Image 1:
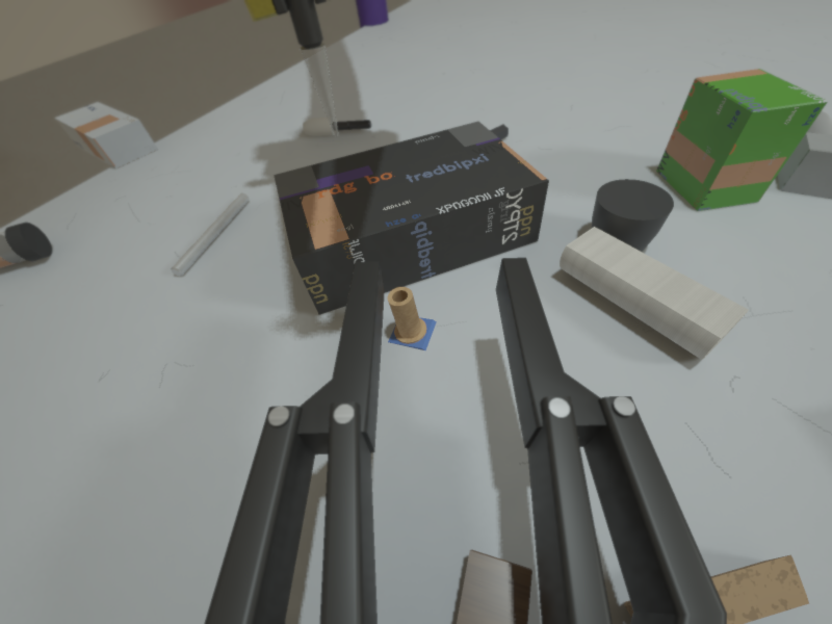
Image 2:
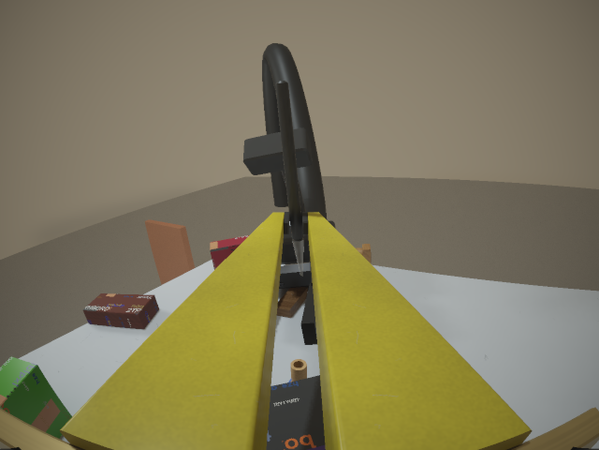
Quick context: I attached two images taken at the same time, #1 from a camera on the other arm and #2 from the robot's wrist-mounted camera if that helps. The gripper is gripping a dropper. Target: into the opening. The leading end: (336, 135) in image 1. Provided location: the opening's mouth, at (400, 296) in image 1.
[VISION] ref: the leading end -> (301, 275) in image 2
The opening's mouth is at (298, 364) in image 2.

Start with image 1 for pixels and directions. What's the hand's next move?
Tilt the dropper's tail end 3.6 degrees left, pivoting on its leading end. Shift the dropper 4 mm right. Then slide it straight in.
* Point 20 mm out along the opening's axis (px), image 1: (388, 257)
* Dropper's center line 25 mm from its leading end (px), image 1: (305, 19)
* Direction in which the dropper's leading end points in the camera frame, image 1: [0.10, 0.67, 0.73]
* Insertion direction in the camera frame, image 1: [0.16, 0.66, 0.73]
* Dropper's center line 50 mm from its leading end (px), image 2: (291, 177)
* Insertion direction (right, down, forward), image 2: [0.03, 0.95, 0.31]
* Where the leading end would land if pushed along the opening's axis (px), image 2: (304, 364)
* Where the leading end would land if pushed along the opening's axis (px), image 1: (391, 298)
